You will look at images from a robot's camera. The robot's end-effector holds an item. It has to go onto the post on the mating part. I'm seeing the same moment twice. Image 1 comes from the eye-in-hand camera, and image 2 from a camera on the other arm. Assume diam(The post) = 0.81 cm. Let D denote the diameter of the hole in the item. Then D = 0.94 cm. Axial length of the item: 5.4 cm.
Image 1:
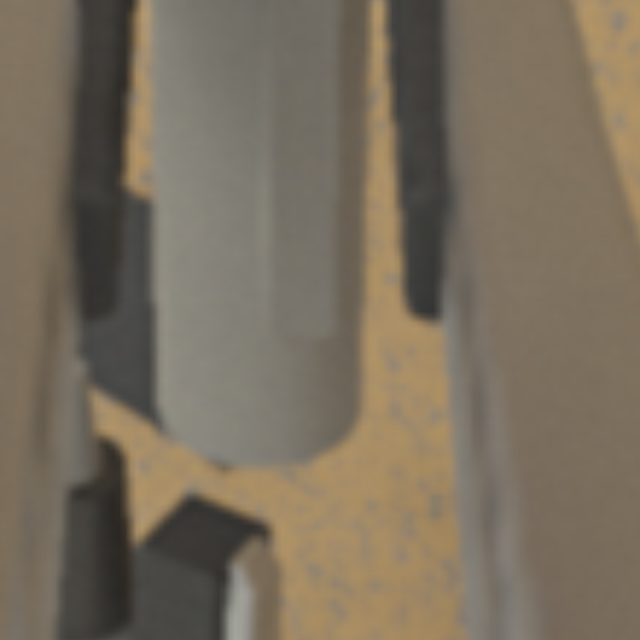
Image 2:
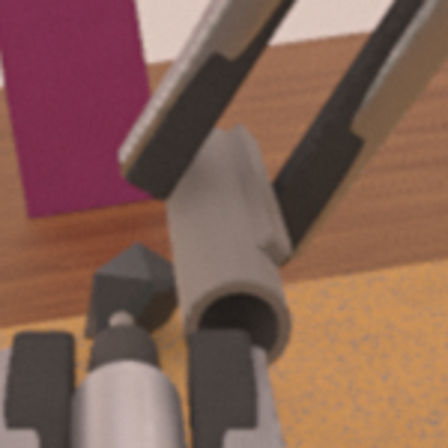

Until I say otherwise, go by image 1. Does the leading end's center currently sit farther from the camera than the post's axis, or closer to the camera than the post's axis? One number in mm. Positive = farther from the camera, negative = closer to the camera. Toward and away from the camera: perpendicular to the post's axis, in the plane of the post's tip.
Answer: -5.8
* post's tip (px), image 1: [66, 366]
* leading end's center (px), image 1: [260, 407]
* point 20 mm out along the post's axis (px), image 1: [54, 94]
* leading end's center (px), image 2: [238, 330]
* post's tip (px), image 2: [121, 322]
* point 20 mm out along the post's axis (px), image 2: [118, 251]
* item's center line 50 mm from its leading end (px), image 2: [205, 175]
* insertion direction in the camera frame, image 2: [0.03, 0.45, -0.89]
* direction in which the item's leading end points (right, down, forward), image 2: [0.03, 0.45, -0.89]
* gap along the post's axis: 1.0 mm
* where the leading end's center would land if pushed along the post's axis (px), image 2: [239, 334]
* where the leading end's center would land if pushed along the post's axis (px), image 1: [260, 421]
